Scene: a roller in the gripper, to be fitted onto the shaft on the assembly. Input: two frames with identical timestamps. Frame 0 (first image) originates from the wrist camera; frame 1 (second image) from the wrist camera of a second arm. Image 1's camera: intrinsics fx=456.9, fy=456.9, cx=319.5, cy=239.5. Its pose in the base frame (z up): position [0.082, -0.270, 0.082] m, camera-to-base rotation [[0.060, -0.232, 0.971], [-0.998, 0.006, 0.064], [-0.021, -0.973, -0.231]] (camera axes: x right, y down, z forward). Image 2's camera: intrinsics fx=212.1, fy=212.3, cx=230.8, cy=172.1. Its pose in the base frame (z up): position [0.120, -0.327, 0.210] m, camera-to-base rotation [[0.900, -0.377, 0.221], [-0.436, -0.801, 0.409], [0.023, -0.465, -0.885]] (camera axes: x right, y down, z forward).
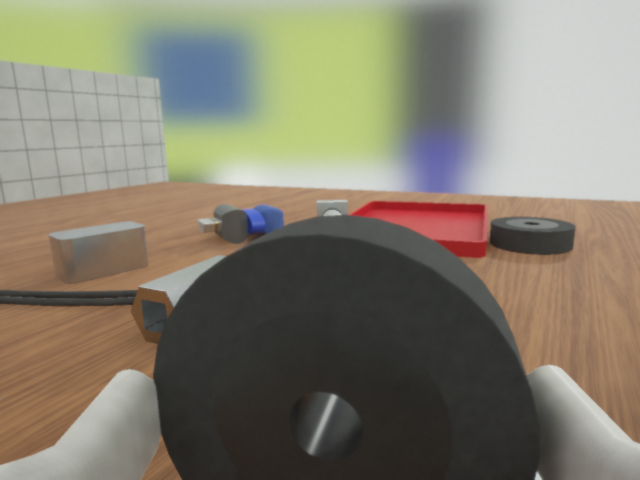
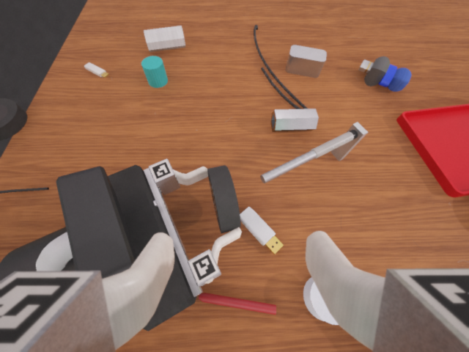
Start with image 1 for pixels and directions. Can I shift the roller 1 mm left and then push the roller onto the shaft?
No. Tilt the roller's rear end 14° right, pivoting on its leading end. Then make that move, and guide it straight on.
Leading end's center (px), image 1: [348, 371]
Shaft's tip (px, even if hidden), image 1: [336, 301]
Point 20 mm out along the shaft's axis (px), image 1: [338, 339]
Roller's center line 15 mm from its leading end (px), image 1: [326, 423]
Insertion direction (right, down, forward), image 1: [0.02, -0.23, 0.97]
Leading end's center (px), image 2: [232, 196]
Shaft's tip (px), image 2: [262, 179]
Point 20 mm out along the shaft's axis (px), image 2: [243, 189]
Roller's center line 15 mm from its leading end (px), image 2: [214, 200]
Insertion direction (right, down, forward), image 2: [0.88, -0.41, 0.24]
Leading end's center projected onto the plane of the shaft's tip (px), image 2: [263, 180]
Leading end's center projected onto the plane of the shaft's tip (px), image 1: [342, 303]
